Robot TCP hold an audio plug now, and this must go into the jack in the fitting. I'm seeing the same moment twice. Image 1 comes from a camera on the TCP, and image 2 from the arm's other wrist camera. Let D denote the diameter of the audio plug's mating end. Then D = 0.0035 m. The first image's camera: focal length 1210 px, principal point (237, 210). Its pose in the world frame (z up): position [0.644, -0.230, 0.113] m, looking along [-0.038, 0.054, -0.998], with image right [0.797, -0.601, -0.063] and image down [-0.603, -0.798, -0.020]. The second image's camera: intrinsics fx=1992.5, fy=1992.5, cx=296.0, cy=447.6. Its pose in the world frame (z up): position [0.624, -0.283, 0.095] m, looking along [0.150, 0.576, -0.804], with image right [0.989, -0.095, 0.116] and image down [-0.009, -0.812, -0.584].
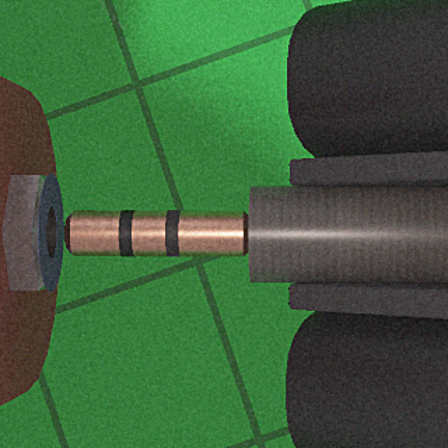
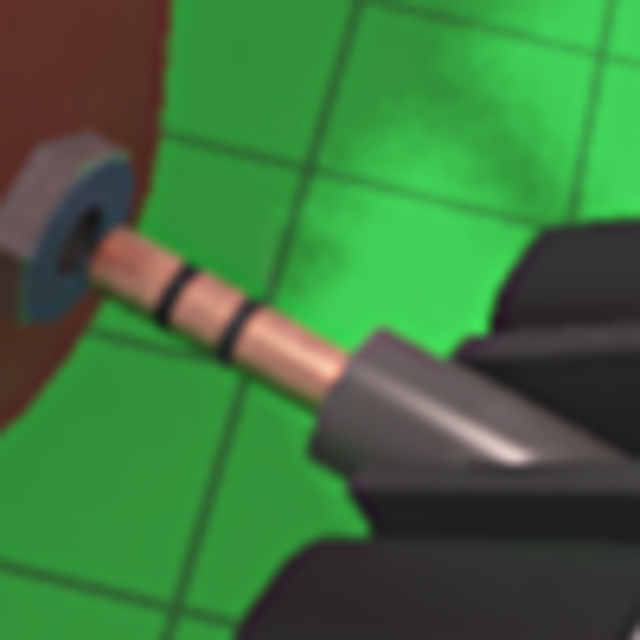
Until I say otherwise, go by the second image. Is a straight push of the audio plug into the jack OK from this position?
Yes. It's lined up and straight, so guide it straight in.
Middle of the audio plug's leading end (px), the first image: (67, 233)
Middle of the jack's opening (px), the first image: (51, 232)
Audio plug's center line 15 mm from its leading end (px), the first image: (264, 234)
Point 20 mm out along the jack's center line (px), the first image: (313, 233)
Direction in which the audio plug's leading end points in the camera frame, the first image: [-1.00, 0.00, 0.06]
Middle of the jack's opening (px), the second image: (79, 241)
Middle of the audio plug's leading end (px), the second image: (100, 254)
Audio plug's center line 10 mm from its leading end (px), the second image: (274, 352)
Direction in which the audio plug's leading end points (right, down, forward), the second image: [-0.84, -0.48, 0.23]
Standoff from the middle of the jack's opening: 1 mm
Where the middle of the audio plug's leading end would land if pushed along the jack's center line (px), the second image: (79, 242)
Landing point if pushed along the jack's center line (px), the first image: (51, 233)
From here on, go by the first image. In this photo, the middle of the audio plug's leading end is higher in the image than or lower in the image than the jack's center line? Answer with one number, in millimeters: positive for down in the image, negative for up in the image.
0
